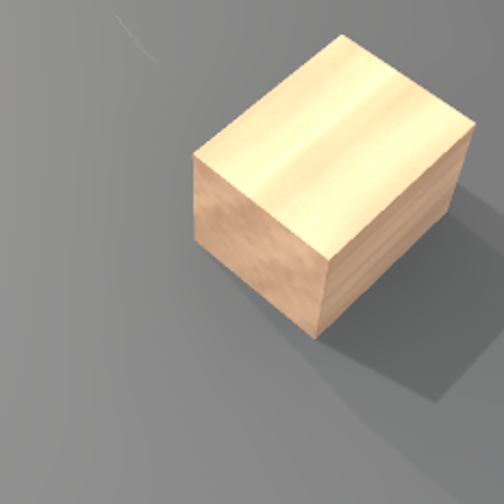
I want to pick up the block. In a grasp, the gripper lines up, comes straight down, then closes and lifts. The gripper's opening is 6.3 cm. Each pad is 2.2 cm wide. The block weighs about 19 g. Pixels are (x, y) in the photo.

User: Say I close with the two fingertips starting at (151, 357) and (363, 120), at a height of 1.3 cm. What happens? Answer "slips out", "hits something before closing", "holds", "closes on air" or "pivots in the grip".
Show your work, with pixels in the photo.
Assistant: Way in: a finger hits the block at (421, 99).
Answer: hits something before closing
